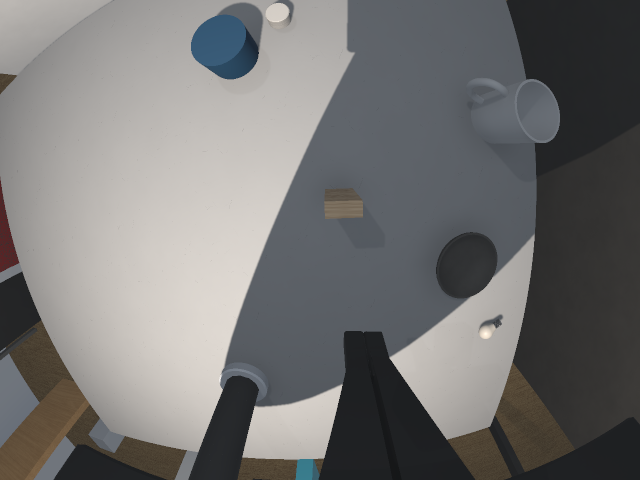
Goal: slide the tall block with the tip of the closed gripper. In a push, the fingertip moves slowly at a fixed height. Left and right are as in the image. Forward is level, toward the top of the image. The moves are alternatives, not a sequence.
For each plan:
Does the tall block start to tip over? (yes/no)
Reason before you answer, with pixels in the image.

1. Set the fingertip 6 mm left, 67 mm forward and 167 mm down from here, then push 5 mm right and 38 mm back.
Center of mass: [341, 200]
Path: [339, 175] to [343, 212]
The push is 91 mm up, and the edge of the base is 8 mm past the center of mass.
Tipping takes table friction over about 0.1, and most tables have more.
Answer: yes

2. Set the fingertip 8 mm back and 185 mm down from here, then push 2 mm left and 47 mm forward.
Center of mass: [341, 200]
Path: [342, 243] to [341, 200]
The push is 74 mm up, and the edge of the base is 8 mm past the center of mass.
Tipping takes table friction over about 0.1, and most tables have more.
Answer: yes
